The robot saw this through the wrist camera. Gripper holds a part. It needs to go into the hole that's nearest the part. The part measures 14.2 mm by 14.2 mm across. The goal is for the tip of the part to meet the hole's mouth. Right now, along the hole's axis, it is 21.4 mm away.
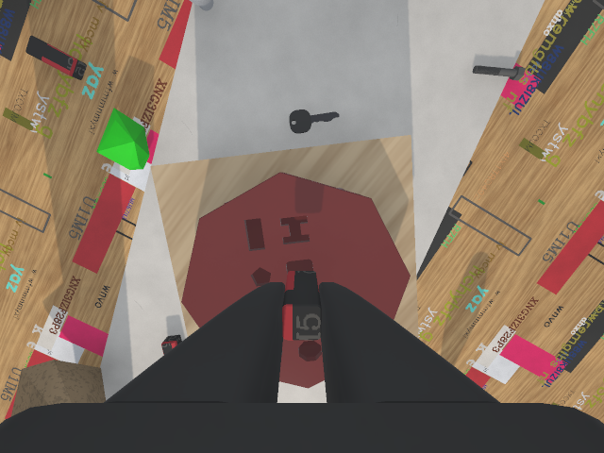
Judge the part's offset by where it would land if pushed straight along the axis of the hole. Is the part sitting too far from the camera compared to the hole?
No
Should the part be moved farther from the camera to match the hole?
Yes
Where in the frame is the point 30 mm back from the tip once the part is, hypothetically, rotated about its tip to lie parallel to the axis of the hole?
(302, 315)
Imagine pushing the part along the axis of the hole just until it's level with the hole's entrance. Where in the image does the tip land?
(301, 269)
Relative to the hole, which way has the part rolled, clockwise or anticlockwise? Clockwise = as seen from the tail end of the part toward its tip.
Clockwise
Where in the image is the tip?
(301, 284)
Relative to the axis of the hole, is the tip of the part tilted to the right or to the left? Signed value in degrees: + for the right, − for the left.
1
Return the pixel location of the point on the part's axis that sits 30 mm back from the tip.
(301, 315)
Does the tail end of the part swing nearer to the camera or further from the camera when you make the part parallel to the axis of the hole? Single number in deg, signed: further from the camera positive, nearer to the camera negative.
0
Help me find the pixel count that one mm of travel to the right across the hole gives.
1.8
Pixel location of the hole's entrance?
(300, 272)
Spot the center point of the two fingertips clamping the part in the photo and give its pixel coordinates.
(301, 299)
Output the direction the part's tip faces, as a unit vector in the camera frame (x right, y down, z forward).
[0.00, -0.19, 0.98]
